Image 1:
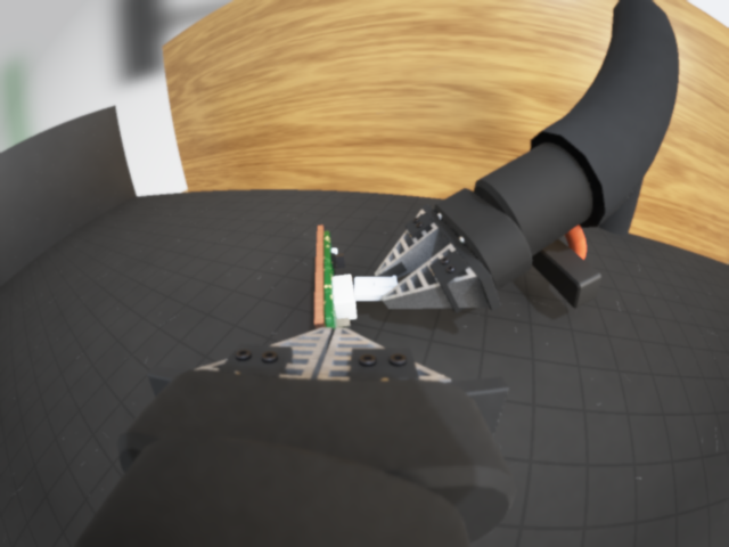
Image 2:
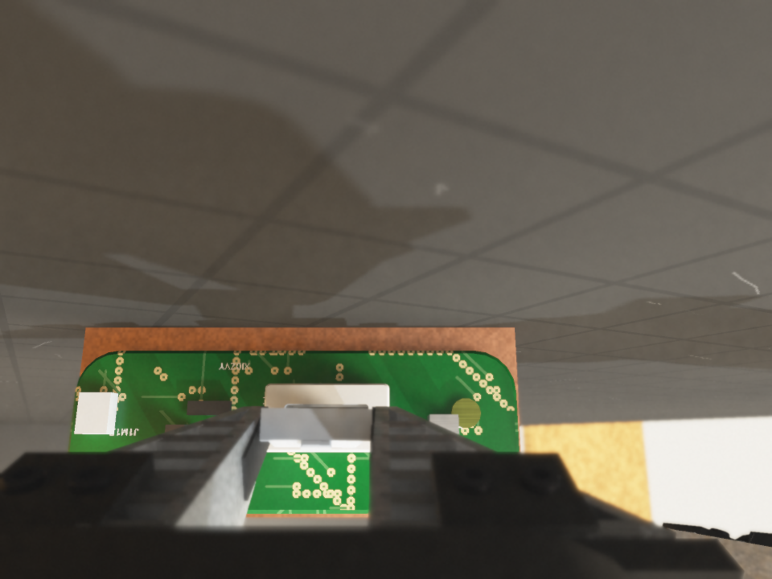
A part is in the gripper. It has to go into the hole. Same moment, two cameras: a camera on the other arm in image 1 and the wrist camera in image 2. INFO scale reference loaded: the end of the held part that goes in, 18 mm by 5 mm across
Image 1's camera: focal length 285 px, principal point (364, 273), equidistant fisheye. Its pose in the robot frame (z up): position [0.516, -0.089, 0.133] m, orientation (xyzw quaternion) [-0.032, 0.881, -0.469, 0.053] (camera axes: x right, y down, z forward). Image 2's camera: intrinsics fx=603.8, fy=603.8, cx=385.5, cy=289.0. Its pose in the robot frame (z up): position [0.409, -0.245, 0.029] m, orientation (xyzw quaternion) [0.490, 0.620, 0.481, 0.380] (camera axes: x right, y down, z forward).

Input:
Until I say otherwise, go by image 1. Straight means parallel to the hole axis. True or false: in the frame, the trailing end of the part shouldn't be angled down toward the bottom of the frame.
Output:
True
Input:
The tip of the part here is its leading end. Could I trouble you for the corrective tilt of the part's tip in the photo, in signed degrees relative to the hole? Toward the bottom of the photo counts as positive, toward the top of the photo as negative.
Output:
+7°
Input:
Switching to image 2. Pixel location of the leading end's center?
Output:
(315, 435)
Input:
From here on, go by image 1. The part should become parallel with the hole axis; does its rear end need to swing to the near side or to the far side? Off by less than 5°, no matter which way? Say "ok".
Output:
ok
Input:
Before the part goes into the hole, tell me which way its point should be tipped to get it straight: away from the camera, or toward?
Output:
Toward
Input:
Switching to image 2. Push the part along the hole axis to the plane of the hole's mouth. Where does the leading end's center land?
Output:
(316, 435)
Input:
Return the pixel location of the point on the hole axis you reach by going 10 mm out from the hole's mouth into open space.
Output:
(321, 415)
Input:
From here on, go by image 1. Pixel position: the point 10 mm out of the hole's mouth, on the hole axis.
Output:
(369, 293)
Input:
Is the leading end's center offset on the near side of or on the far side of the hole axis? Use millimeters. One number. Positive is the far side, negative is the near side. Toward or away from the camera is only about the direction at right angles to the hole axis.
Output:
-0.8
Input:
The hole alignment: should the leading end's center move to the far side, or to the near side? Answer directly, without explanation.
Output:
far side
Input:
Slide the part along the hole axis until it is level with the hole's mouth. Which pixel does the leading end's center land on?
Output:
(352, 288)
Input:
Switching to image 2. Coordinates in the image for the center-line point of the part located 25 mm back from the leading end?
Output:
(316, 425)
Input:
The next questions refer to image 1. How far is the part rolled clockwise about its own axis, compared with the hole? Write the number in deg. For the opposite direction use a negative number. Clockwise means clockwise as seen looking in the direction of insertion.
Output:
0
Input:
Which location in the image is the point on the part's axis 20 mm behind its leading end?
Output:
(386, 288)
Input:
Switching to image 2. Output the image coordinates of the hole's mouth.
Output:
(326, 417)
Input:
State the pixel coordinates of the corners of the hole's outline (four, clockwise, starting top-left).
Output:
(284, 404), (368, 404), (368, 430), (283, 430)
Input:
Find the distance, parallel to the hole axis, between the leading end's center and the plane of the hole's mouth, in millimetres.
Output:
1.3 mm
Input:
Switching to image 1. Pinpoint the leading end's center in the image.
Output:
(354, 288)
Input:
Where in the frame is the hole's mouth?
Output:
(353, 295)
